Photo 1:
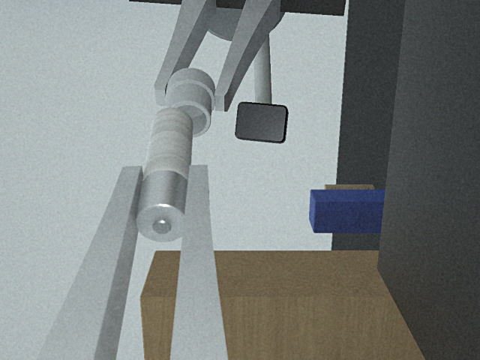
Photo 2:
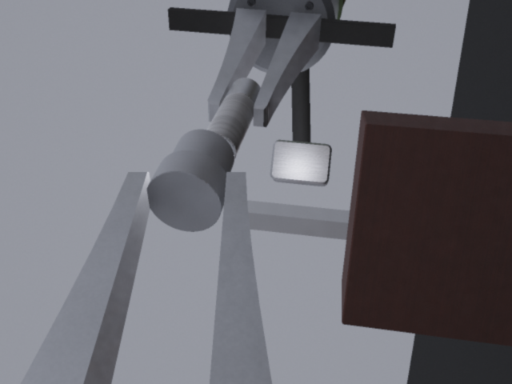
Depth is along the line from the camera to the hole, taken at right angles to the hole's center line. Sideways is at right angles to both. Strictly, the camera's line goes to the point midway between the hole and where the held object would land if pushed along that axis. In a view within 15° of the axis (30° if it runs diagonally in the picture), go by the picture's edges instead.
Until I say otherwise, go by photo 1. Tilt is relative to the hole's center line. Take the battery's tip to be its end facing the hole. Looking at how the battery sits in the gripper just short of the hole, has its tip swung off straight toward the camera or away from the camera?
Its tip has swung 2° away from the camera.
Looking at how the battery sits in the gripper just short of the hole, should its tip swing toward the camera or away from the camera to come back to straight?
Its tip should swing 2° toward the camera.
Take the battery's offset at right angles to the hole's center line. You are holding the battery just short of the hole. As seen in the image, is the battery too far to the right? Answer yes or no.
No
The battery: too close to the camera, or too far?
Too close
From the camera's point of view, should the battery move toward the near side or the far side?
Toward the far side.
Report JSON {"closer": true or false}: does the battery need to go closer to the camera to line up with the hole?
{"closer": false}
